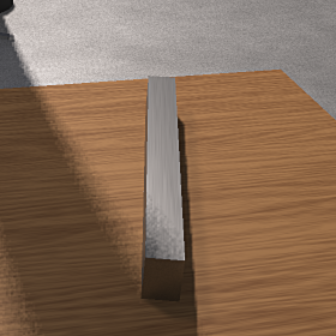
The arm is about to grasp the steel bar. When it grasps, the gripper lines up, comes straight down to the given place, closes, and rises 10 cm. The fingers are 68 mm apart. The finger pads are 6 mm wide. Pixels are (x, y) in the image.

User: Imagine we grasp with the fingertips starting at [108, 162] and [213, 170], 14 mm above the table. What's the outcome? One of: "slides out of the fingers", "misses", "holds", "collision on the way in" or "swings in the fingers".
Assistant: holds
